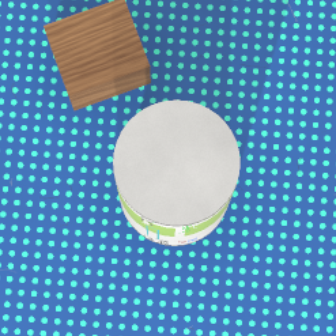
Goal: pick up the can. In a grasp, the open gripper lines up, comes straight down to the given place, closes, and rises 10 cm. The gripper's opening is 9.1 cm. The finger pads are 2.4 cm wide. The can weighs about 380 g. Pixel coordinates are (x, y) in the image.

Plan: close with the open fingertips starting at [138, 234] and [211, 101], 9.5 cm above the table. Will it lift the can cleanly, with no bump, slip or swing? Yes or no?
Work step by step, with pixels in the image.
Way in: clear.
The fingers overlap it by 1.5 cm from their tips.
Width at the pads: 7.3 cm
Once gripped, the pads press on it head-on.
Weight: about 380 g
Center of mass: [175, 177], 0.1 cm horizontally from the middle of where it's gripped
The pads can hold that.
Answer: Yes
